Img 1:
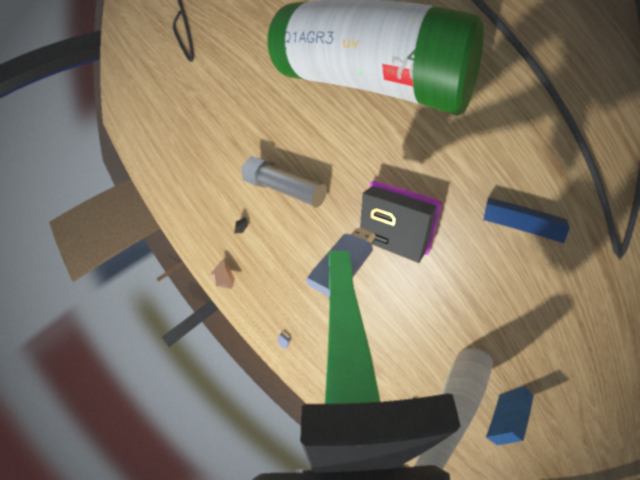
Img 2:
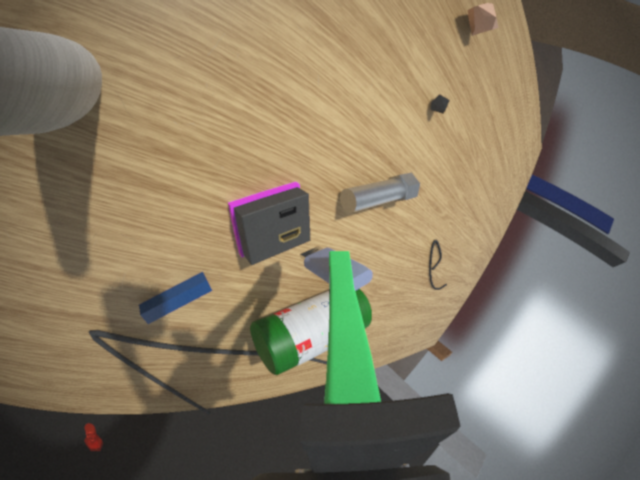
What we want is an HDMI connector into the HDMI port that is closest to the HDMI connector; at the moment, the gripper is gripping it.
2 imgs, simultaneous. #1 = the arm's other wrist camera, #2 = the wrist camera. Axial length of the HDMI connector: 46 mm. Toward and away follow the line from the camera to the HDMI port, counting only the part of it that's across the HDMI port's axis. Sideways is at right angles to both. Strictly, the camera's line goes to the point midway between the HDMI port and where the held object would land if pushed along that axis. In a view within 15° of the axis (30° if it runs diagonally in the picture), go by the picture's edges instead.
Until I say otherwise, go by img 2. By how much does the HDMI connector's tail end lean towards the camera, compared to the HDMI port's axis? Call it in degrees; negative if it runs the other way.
10.1
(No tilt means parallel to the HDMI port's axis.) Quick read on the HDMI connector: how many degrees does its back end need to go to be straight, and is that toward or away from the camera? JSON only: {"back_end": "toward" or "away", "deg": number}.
{"back_end": "away", "deg": 10.1}
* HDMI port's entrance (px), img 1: (383, 216)
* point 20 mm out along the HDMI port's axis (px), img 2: (306, 249)
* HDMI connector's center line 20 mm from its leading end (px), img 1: (348, 254)
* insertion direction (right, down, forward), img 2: [-0.58, -0.47, 0.67]
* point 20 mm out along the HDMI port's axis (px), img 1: (368, 229)
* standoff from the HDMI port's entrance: 23.8 mm
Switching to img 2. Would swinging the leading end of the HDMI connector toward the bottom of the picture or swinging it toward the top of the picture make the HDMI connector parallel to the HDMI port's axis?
up
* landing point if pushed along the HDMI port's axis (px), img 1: (383, 216)
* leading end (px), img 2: (309, 252)
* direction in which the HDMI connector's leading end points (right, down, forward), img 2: [-0.57, -0.28, 0.77]
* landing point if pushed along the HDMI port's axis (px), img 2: (290, 235)
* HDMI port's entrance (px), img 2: (290, 235)
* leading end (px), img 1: (365, 232)
